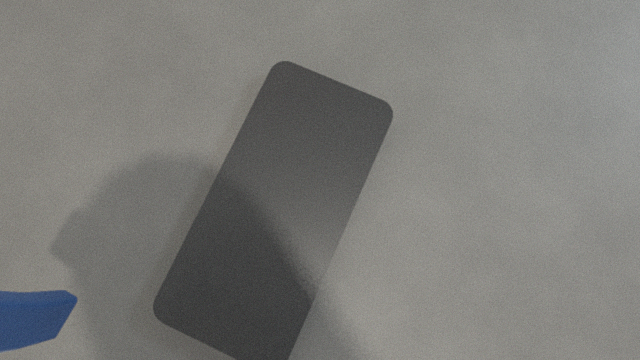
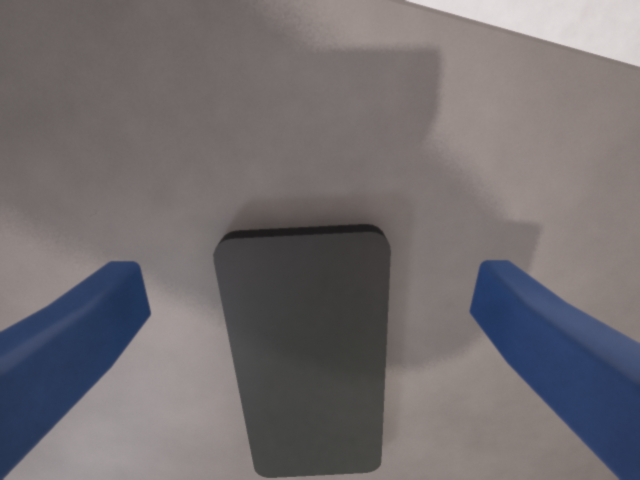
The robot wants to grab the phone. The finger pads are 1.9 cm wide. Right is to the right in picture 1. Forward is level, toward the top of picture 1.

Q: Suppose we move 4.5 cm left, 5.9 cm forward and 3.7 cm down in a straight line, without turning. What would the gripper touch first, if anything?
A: Nothing
